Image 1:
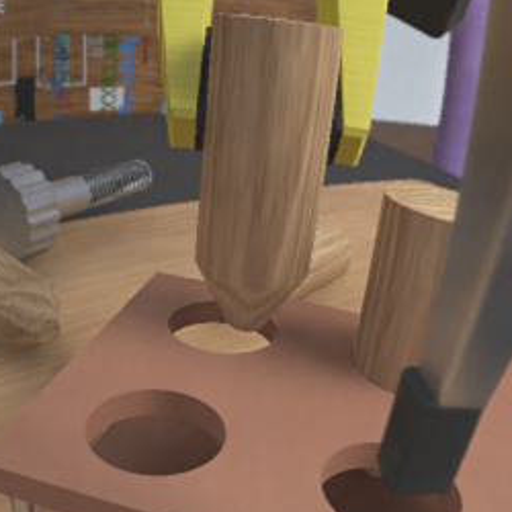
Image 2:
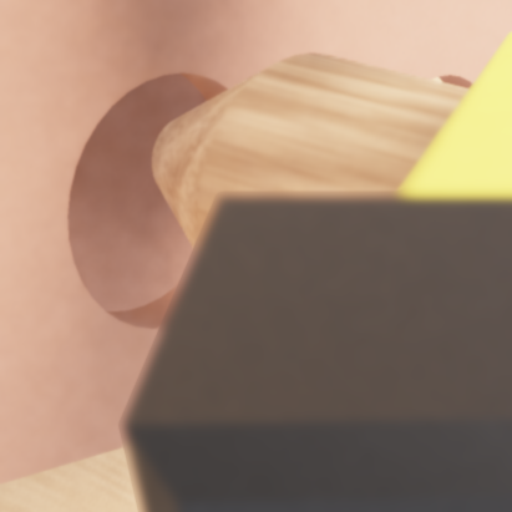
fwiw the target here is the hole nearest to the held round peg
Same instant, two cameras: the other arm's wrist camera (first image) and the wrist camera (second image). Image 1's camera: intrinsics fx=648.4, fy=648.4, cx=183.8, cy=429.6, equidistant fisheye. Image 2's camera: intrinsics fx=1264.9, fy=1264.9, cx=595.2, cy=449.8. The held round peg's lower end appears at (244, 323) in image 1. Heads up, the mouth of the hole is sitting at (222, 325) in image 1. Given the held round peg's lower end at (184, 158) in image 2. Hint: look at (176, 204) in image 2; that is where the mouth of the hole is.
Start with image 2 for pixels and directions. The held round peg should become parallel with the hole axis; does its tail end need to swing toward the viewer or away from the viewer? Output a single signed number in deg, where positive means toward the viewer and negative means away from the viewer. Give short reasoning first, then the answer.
If it were straight, the held round peg would be seen about 45° from end-on
It's seen about 45° from end-on
Its tail end leans 45 - 45 = 0°
Answer: 0

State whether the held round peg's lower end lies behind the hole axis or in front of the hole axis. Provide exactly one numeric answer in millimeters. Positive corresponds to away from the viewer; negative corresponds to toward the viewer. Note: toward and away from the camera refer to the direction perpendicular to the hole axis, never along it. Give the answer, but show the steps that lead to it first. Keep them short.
Image 2: tip at (184, 158), hole at (176, 204)
Image 1: tip at (244, 323), hole at (222, 325)
Let g be the gap along the axis, d the offset away from image 2's camera, and s the offset downward in image 2
s ≈ -5.3 mm
In image 2 it looks -0.7 mm out along the axis: 0.71 g + 0.71 d + 0.02 s = -0.7
In image 1 it looks 1.1 mm out along the axis: 0.88 g - 0.4 d + 0.24 s = 1.1
Solving: g = 1.6 mm, d = -2.4 mm
Answer: -2.4

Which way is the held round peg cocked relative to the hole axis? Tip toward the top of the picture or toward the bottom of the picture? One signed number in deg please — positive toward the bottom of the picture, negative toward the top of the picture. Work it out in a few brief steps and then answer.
Tip at (184, 158)
10 mm back along its center line: (250, 178)
If it were straight, that would be at (250, 179)
The difference has a component of 0.9 px toward the top of the picture
At about 9.24 px/mm, that's 0.9 / 9.24 = 0.1 mm
Its tail end leans asin(0.1 / 10) = 1° that way, so its tip points toward the bottom of the picture
Answer: 1

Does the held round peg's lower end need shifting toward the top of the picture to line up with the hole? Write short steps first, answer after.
Tip at (184, 158), hole at (176, 204)
Gap along the axis ≈ 1.6 mm
Pushed straight in, it lands at (173, 154)
Its miss has a component of 46.6 px toward the top of the picture
Scale that way ≈ 8.83 px/mm
Offset = 46.6 / 8.83 = 5.3 mm
Answer: no
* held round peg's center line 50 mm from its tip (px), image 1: (266, 139)
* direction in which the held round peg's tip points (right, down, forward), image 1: [-0.06, 0.79, 0.61]
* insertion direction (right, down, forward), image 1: [-0.05, 0.79, 0.61]
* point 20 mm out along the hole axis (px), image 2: (308, 250)
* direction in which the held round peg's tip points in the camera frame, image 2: [-0.85, -0.32, 0.41]
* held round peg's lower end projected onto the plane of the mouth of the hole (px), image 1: (244, 328)
